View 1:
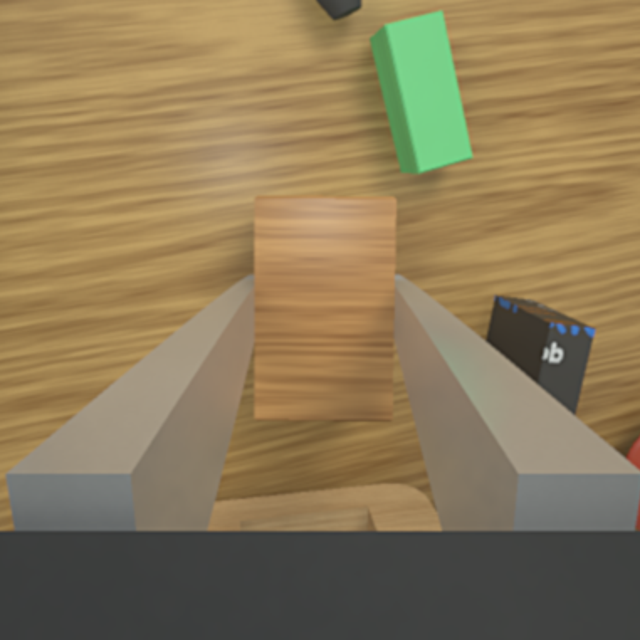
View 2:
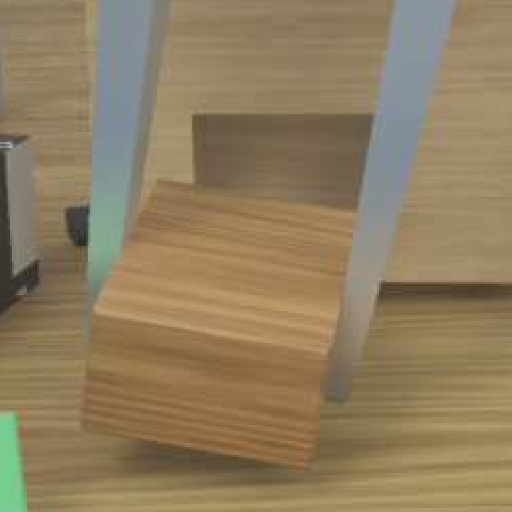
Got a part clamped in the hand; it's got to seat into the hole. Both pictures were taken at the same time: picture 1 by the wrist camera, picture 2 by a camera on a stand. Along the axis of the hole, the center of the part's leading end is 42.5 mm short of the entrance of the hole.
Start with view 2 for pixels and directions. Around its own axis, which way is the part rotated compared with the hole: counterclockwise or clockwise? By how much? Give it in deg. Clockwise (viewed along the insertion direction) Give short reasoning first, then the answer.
Across its tip, its midline runs from [155, 231] to [345, 264]
Matched to the hole, that would run from [155, 246] to [347, 249]
So it's rolled about 10° clockwise
Answer: clockwise, 10°
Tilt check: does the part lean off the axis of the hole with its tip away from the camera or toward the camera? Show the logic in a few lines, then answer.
Tip at [250, 248]
50 mm back along its center line: [214, 353]
If it were straight, that would be at [219, 330]
The difference has a component of 24.0 px away from the camera
At about 5.38 px/mm, that's 24.0 / 5.38 = 4.5 mm
Its tail end leans asin(4.5 / 50) = 5° that way, so its tip points toward the camera
Answer: toward
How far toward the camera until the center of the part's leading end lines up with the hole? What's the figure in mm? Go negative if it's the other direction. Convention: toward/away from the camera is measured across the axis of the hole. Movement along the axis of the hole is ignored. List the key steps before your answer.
View 2: tip at [250, 248], hole at [291, 173]
View 1: tip at [323, 406], hole at [311, 541]
Let g be the gap along the axis, d the offset away from view 2's camera, and s the offset to the right in view 2
s ≈ -2.8 mm
In view 2 it looks 16.7 mm out along the axis: 0.26 g + 0.97 d + 0.01 s = 16.7
In view 1 it looks 36.4 mm out along the axis: 0.78 g + 0.61 d + 0.13 s = 36.4
Solving: g = 42.6 mm, d = 5.8 mm
Answer: 5.8
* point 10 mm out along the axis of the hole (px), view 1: [311, 512]
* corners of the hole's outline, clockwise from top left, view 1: [240, 520], [367, 506], [390, 565], [241, 585]
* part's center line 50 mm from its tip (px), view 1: [324, 246]
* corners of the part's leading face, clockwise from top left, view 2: [162, 181], [354, 214], [337, 314], [149, 280]
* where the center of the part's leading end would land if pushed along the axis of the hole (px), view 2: [270, 193]
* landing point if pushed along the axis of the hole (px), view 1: [323, 529]
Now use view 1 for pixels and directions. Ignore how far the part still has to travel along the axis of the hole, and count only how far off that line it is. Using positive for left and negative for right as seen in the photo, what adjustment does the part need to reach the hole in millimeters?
+3.9 mm
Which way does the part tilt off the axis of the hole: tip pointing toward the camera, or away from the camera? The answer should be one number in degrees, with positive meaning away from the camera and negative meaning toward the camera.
-5
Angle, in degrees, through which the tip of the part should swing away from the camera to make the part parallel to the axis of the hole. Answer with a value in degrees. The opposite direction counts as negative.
5
